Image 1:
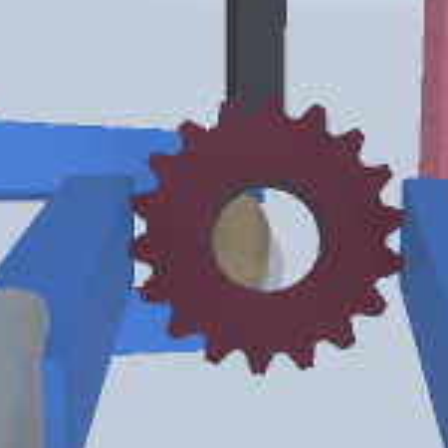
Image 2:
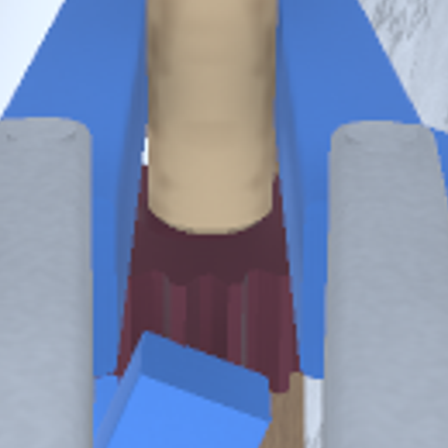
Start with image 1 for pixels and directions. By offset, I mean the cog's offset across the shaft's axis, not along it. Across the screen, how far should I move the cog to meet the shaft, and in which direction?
5.5 mm to the left
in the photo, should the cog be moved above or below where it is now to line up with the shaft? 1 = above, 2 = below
1
